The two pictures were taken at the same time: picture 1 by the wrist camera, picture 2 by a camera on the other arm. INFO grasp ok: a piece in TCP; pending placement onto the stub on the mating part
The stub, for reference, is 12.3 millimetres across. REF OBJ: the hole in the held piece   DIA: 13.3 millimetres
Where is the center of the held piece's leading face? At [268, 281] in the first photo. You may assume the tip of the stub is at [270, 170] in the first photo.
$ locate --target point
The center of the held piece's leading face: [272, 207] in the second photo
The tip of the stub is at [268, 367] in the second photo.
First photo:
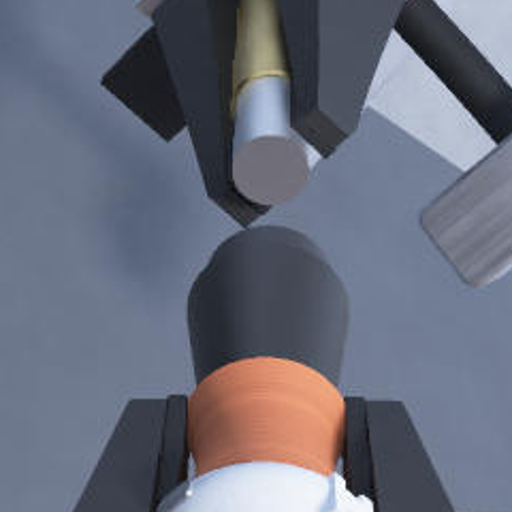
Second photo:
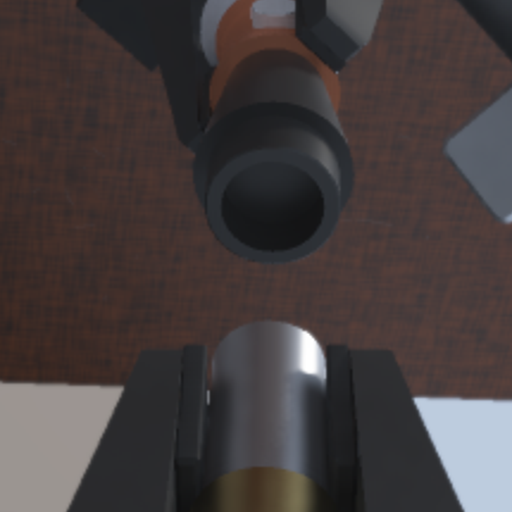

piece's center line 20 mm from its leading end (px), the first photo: [267, 361]
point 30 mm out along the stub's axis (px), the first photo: [269, 262]
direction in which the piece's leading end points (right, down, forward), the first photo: [0.02, -0.53, 0.85]
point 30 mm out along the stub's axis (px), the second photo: [272, 227]
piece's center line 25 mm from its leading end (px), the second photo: [274, 120]
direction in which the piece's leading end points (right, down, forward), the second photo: [-0.01, 0.53, -0.85]
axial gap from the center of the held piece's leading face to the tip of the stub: 3.51 cm
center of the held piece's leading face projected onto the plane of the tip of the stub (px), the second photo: [268, 367]
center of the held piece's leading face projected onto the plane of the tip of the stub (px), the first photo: [270, 170]
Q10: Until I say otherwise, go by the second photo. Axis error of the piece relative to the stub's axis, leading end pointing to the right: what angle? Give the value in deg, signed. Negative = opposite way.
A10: 0
